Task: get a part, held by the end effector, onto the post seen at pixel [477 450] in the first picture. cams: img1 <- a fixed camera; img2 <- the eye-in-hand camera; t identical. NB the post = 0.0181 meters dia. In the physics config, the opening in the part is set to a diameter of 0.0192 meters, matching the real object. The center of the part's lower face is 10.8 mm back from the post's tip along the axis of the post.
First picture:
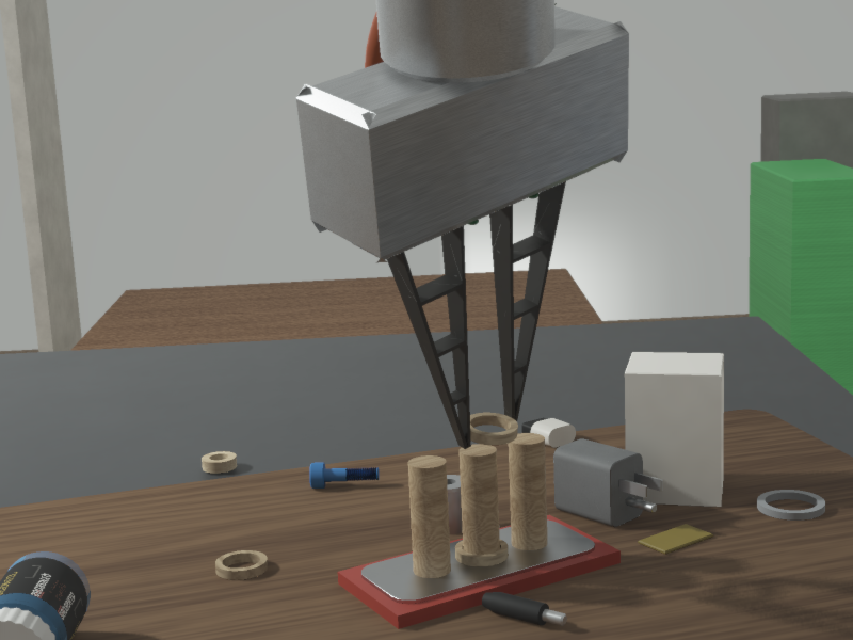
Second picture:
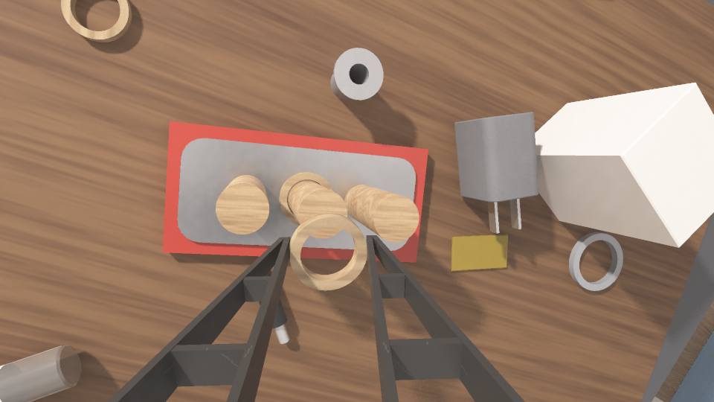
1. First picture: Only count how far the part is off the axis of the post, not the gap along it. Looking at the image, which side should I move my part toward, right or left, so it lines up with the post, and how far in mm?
Left, 6.1 mm

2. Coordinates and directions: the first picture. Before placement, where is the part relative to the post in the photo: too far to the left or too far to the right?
It's too far to the right.

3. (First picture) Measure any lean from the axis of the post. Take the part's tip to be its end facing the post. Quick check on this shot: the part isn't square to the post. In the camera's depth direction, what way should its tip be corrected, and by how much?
Toward the camera, 7°

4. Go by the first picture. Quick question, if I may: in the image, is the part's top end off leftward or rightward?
It is off 5° rightward.

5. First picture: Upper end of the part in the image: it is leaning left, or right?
right

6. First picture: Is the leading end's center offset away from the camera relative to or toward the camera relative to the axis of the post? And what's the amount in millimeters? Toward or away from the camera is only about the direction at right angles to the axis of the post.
Toward, 8.6 mm

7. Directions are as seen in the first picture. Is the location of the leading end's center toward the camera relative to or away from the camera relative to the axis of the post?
Toward
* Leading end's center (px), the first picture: (489, 433)
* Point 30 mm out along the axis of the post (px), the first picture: (475, 390)
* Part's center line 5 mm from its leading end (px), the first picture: (490, 424)
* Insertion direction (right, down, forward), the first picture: [0.04, 0.97, 0.23]
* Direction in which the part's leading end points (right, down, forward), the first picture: [-0.04, 0.94, 0.35]
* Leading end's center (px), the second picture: (327, 249)
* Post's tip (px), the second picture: (323, 214)
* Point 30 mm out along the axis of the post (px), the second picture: (338, 228)
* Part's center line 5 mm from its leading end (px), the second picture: (329, 254)
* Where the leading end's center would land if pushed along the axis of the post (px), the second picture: (322, 242)
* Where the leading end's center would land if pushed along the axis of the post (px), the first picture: (490, 455)
